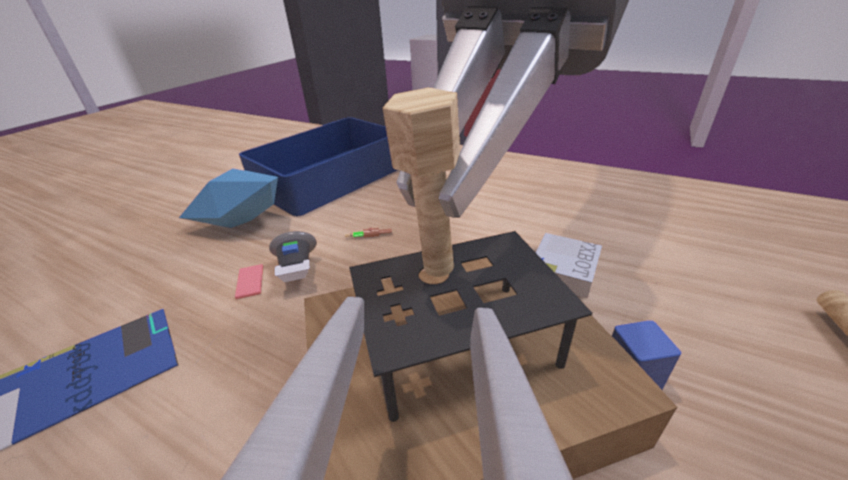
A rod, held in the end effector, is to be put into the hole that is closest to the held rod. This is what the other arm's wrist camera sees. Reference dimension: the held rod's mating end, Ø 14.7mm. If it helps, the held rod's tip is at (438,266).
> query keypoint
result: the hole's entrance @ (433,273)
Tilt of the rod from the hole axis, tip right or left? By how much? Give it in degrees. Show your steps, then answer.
Tip at (438,266)
50 mm back along its center line: (429,178)
If it were straight, that would be at (436,175)
The difference has a component of 7.0 px left
At about 2.36 px/mm, that's 7.0 / 2.36 = 3.0 mm
Its top leans asin(3.0 / 50) = 3° that way, so its tip points right
Answer: 3 degrees right
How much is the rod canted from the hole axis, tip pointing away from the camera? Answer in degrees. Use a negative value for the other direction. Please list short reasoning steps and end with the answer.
If it were straight, the rod would be seen about 51° from end-on
It's seen about 49° from end-on
Its top leans 51 - 49 = 2° towards the camera, so its tip points away from the camera
Answer: 2
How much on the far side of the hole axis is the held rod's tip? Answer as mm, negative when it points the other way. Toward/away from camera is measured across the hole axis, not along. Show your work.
Tip at (438,266), hole at (433,273)
Gap along the axis ≈ 5.5 mm
Pushed straight in, it lands at (439,275)
Its miss has a component of 1.8 px towards the camera
Scale that way ≈ 1.26 px/mm
Offset = 1.8 / 1.26 = 1.4 mm
Answer: -1.4
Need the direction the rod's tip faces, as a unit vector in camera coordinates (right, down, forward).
[0.11, 0.79, 0.60]
